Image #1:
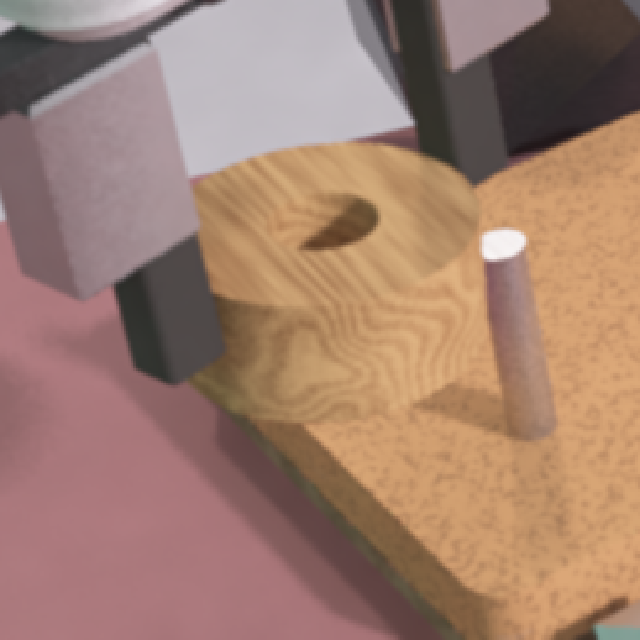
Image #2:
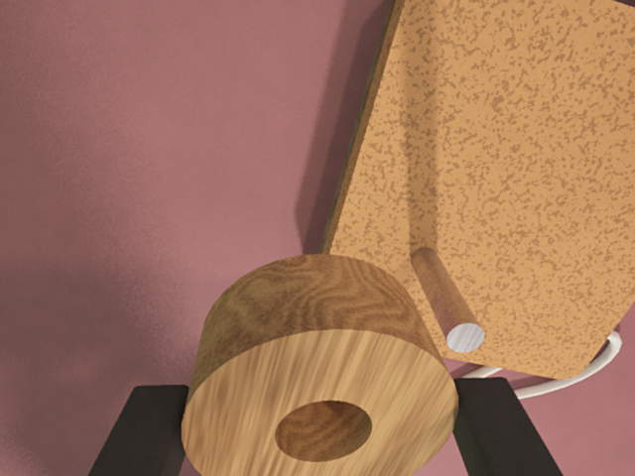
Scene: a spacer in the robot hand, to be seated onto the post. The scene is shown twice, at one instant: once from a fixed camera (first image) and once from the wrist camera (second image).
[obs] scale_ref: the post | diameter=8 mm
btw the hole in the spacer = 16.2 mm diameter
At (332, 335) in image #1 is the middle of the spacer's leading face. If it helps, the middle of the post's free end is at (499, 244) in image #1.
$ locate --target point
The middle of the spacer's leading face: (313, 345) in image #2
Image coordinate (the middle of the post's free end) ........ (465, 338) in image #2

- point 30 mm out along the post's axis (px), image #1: (468, 79)
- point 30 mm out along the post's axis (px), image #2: (536, 473)
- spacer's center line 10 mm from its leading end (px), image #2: (318, 384)
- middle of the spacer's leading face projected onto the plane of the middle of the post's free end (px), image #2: (313, 336)
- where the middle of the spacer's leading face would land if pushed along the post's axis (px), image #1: (336, 349)

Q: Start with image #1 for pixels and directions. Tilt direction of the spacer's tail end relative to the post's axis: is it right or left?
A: right

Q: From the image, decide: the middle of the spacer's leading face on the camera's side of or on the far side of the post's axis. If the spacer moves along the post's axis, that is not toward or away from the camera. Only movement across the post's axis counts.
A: camera's side

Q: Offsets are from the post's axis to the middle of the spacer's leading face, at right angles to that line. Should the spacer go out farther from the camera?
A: Yes

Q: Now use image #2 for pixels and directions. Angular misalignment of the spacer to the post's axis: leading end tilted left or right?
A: left

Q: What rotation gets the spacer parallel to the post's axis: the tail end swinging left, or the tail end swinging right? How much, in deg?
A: 4° left
